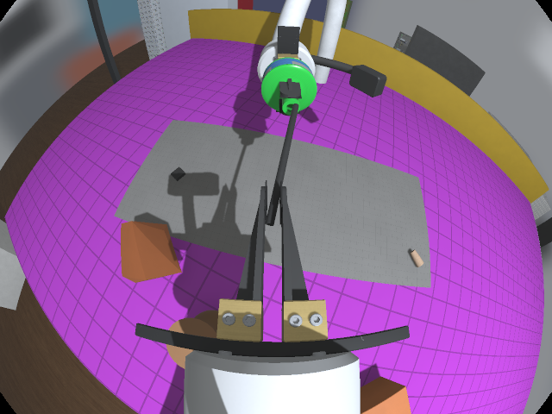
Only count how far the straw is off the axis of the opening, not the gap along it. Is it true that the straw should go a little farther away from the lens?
Yes
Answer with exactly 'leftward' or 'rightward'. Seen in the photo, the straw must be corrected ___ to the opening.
leftward
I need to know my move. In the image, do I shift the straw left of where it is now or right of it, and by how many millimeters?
Left of it, 4.1 mm
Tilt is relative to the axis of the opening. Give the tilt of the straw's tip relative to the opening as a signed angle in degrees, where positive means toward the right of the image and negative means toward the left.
+13°
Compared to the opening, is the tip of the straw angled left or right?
Right.
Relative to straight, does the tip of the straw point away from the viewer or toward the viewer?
toward
